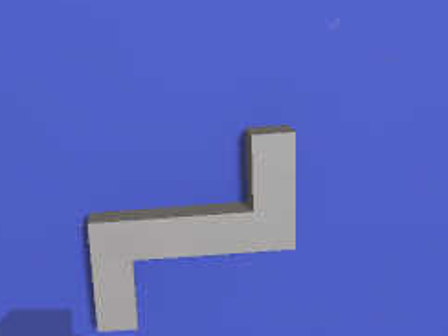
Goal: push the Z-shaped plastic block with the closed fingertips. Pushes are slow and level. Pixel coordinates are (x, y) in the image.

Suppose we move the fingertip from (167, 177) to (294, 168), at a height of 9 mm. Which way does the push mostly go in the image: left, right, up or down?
right

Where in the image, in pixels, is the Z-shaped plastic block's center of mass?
(190, 230)

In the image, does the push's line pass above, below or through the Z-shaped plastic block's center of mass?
Above it

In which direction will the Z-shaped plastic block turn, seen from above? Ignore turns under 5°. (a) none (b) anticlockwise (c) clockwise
c
